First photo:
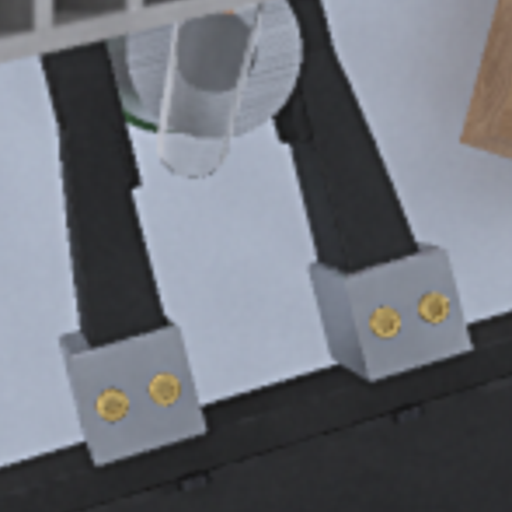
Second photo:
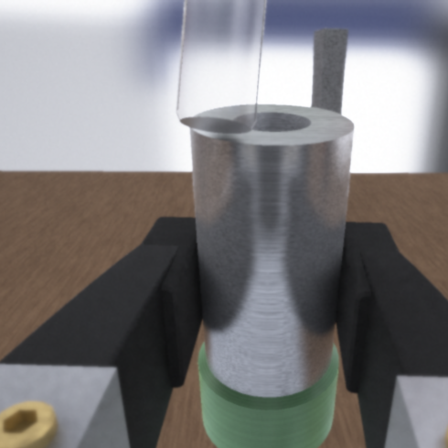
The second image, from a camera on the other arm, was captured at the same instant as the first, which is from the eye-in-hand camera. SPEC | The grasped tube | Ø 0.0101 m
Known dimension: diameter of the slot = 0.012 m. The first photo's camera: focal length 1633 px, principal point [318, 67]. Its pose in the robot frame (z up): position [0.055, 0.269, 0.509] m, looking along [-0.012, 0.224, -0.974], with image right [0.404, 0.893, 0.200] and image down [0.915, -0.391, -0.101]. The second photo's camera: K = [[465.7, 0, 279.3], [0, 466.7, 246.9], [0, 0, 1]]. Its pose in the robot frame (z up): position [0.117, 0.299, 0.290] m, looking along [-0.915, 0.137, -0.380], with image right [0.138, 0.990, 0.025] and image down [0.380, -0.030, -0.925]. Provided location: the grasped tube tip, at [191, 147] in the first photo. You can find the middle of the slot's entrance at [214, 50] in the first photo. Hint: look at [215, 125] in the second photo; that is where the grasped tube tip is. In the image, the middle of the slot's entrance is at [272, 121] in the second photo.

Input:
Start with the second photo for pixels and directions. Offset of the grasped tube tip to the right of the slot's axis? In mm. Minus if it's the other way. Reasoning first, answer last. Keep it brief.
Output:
Tip at [215, 125], slot at [272, 121]
Gap along the axis ≈ 2.2 mm
Pushed straight in, it lands at [216, 143]
Its miss has a component of 55.6 px to the left
Scale that way ≈ 7.1 px/mm
Offset = 55.6 / 7.1 = 7.8 mm
Answer: -7.8
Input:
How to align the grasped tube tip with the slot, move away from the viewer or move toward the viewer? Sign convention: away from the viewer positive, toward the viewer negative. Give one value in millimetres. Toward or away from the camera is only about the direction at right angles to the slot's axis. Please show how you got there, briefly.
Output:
Tip at [215, 125], slot at [272, 121]
Gap along the axis ≈ 2.2 mm
Pushed straight in, it lands at [216, 143]
Its miss has a component of 21.9 px toward the viewer
Scale that way ≈ 1.89 px/mm
Offset = 21.9 / 1.89 = 11.6 mm
Answer: +11.6
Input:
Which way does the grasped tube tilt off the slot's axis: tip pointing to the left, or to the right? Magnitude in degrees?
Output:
6° left
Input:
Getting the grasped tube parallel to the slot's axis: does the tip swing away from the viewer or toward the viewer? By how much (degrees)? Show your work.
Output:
If it were straight, the grasped tube would be seen about 76° from end-on
It's seen about 102° from end-on
Its rear end leans 102 - 76 = 26° away from the viewer, so its tip points toward the viewer
Answer: 26° away
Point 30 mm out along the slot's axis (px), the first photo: [255, 50]
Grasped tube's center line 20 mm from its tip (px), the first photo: [204, 84]
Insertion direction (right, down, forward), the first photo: [-0.23, -0.01, 0.97]
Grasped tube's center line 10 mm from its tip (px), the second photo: [222, 46]
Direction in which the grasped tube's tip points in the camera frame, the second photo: [-0.09, 1.00, 0.04]
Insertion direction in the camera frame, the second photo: [-0.02, 0.88, 0.48]
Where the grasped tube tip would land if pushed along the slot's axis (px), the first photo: [189, 146]
